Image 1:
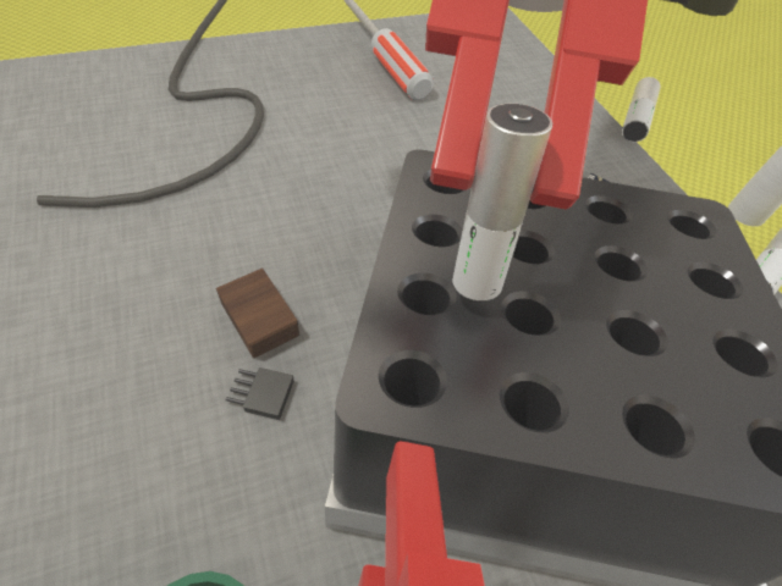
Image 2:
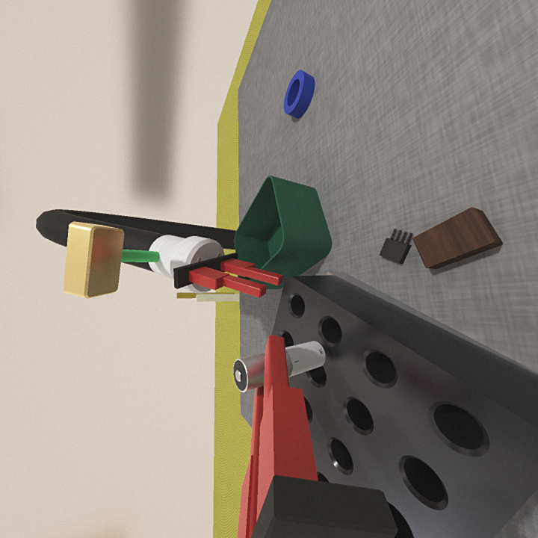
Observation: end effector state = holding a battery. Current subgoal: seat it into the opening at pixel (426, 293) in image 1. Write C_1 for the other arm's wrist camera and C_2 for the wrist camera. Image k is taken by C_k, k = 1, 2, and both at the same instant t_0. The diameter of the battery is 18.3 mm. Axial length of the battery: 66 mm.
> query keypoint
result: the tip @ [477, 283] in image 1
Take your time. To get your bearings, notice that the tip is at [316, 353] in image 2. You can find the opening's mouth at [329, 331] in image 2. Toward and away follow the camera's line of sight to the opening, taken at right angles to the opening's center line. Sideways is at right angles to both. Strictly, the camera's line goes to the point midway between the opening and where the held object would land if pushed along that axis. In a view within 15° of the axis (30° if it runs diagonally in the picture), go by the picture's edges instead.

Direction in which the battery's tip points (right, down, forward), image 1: [-0.06, 0.68, 0.73]
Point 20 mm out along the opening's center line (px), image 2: [311, 336]
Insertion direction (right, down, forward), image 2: [0.81, 0.00, 0.58]
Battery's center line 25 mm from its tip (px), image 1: [490, 230]
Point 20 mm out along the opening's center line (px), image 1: [435, 253]
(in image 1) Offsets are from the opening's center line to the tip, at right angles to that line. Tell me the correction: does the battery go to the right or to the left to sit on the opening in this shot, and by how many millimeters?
To the left, 17.3 millimeters
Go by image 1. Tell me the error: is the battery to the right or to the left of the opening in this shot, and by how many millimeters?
To the right, 17.3 millimeters
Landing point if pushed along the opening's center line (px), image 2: [324, 350]
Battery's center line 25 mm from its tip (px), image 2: [291, 360]
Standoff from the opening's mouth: 8.8 mm
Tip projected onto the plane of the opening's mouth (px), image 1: [472, 299]
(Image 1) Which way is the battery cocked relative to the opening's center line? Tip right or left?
Right
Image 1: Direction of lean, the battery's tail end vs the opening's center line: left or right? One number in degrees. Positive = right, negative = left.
-2
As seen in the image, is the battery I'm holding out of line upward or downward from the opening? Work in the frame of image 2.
downward
